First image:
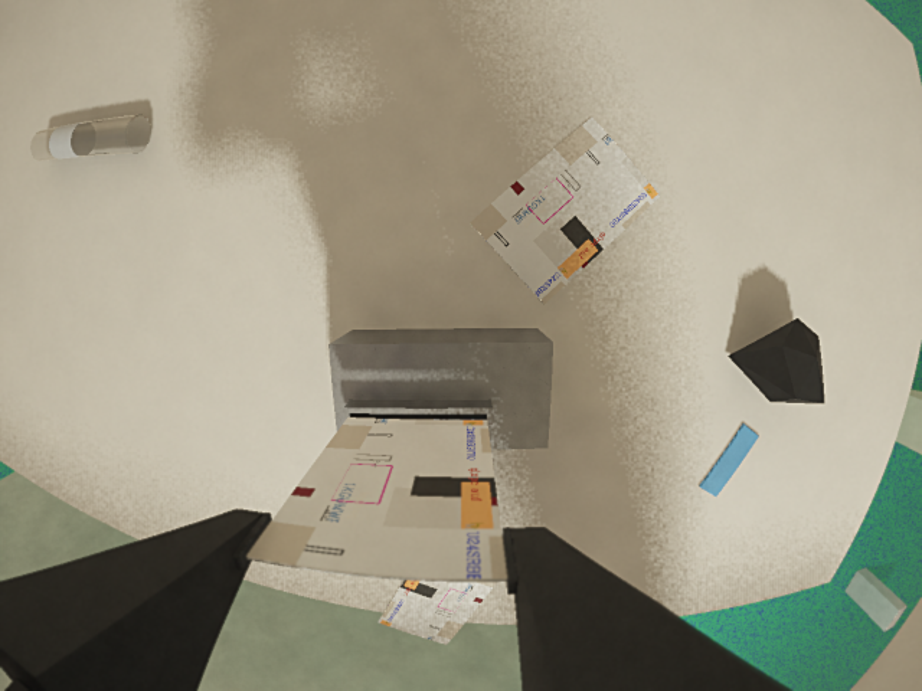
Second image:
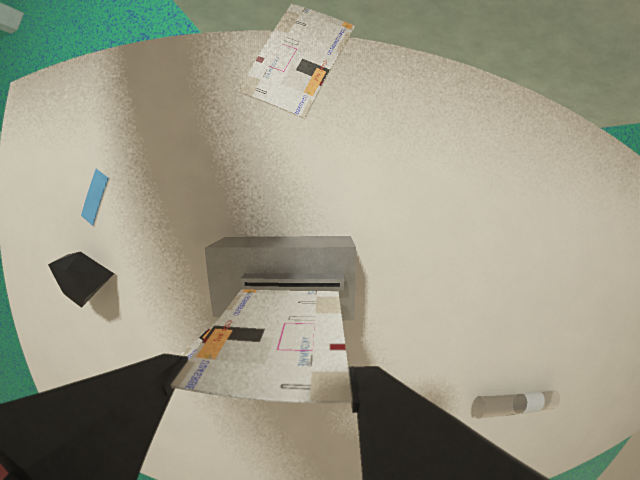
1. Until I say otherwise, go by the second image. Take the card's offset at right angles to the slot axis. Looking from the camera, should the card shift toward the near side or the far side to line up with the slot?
Near side
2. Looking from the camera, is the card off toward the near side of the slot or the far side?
Far side
